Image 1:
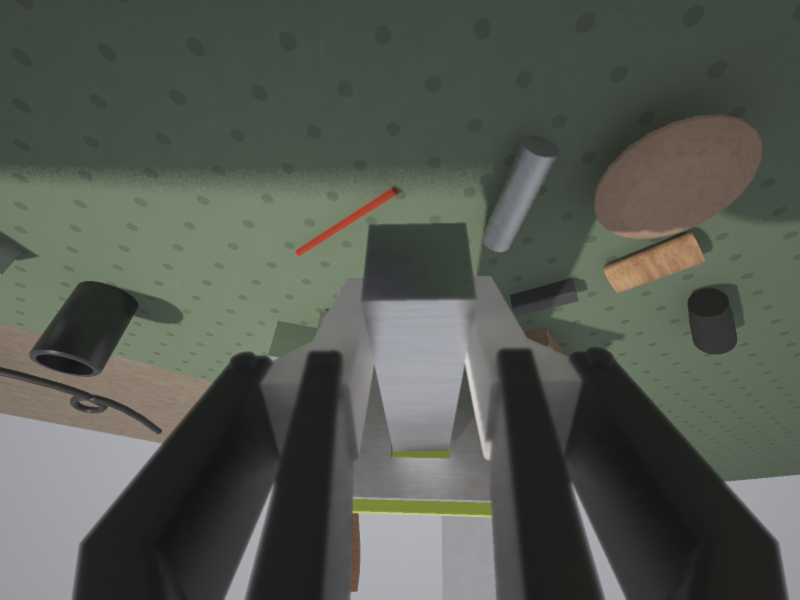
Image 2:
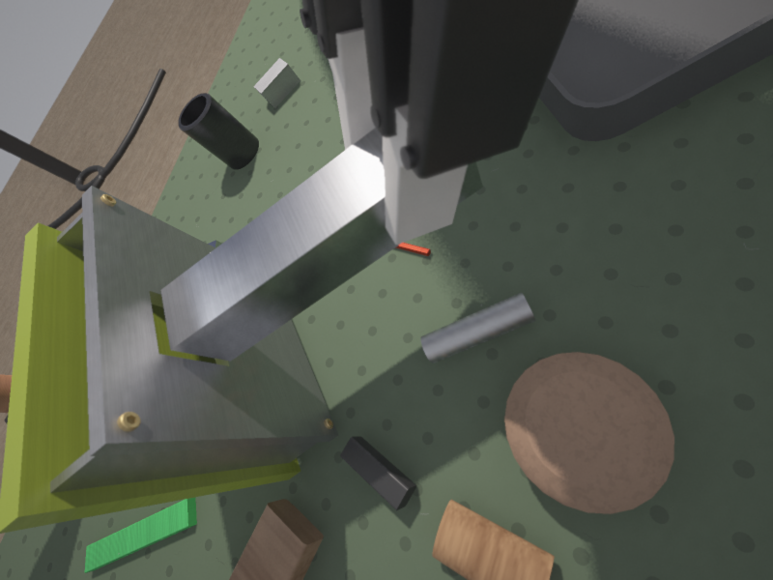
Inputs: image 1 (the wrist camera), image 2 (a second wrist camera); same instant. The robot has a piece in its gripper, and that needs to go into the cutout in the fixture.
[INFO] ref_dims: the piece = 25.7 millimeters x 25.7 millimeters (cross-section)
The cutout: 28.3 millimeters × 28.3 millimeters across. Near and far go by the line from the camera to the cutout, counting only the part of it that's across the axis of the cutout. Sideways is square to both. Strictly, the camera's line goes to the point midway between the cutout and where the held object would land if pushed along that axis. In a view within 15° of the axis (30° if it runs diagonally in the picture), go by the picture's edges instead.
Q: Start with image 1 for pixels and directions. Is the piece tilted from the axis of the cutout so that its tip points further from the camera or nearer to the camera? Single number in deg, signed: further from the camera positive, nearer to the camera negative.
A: -1

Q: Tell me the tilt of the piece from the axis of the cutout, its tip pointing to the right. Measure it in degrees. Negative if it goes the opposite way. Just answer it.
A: -4

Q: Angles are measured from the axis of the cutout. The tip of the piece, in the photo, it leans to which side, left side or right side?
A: left

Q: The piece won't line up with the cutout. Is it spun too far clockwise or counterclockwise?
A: It's spun 2° too far counterclockwise.

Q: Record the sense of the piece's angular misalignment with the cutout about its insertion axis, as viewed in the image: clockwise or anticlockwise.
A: anticlockwise
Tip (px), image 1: [420, 424]
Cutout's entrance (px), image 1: [420, 427]
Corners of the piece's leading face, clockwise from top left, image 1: [394, 399], [445, 398], [448, 451], [393, 451]
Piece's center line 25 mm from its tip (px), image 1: [420, 404]
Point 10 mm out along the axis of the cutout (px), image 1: [419, 421]
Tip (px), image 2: [197, 326]
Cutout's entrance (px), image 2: [190, 329]
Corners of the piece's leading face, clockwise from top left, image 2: [160, 289], [217, 308], [230, 361], [170, 350]
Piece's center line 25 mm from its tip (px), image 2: [247, 290]
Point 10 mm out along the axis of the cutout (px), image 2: [209, 314]
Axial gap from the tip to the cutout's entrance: 0.0022 m
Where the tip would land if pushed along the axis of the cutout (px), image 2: [193, 330]
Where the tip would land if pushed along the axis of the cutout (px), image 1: [420, 425]

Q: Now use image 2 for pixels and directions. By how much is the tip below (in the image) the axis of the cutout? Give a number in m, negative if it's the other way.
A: 0.0007

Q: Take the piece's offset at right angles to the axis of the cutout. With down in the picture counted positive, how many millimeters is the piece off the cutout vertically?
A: 0.7 mm
